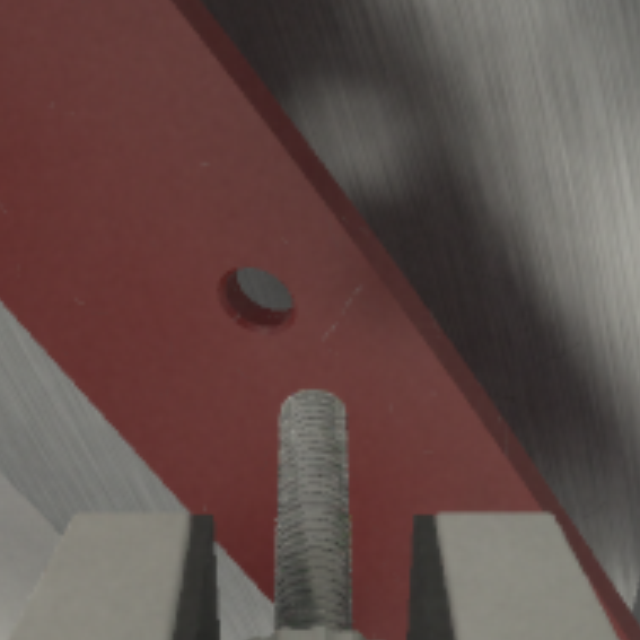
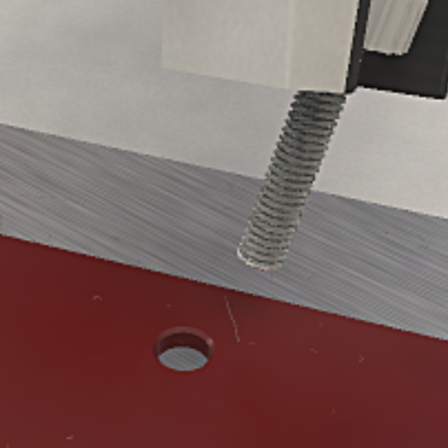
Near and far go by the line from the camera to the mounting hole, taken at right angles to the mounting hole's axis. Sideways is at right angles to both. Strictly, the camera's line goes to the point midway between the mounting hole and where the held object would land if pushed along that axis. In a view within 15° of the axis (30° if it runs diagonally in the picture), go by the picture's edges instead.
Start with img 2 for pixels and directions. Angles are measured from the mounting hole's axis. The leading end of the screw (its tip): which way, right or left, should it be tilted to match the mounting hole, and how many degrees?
Right, 14°

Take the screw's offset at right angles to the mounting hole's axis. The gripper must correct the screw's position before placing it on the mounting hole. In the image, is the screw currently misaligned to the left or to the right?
To the right

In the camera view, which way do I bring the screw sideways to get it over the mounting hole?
To the left

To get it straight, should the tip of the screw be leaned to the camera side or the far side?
Lean it 16° to the far side.

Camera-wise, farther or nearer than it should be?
Farther

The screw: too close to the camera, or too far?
Too far

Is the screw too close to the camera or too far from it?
Too far
